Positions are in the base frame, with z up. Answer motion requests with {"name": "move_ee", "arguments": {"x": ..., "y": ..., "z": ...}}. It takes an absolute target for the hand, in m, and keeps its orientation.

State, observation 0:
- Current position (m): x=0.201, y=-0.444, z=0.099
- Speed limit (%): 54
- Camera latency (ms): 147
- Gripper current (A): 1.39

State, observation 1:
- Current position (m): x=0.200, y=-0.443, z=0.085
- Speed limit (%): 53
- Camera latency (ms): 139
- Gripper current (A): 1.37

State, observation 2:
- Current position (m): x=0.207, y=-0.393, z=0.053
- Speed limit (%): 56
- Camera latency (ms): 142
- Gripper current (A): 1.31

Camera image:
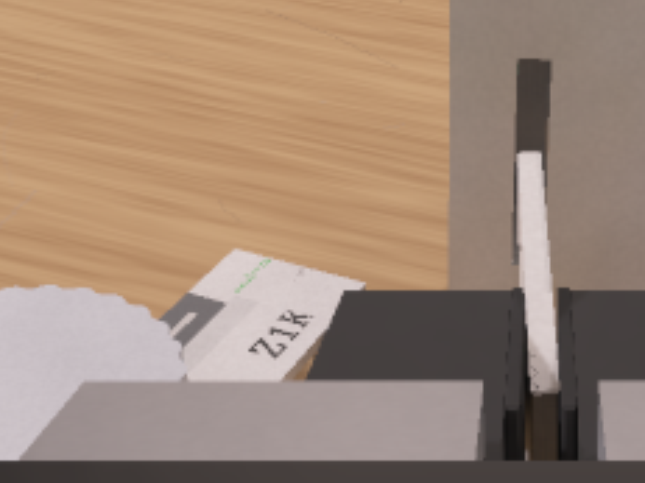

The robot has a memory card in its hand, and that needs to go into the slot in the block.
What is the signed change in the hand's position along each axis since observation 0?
x=0.006, y=0.051, z=-0.046
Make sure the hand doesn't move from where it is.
{"name": "move_ee", "arguments": {"x": 0.207, "y": -0.393, "z": 0.053}}
